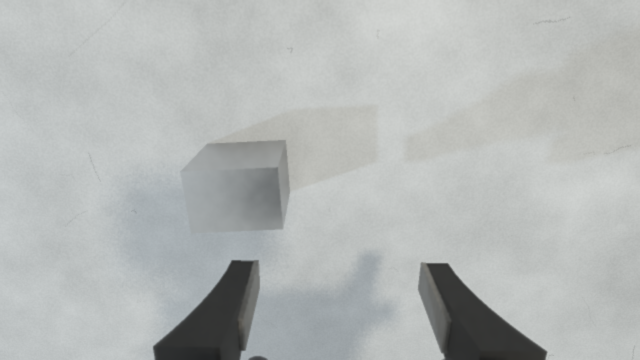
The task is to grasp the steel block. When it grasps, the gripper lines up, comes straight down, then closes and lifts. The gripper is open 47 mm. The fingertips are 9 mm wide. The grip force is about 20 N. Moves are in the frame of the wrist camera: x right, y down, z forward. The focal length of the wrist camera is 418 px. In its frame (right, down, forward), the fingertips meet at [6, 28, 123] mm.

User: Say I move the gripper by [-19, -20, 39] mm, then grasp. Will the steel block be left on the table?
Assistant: Yes.
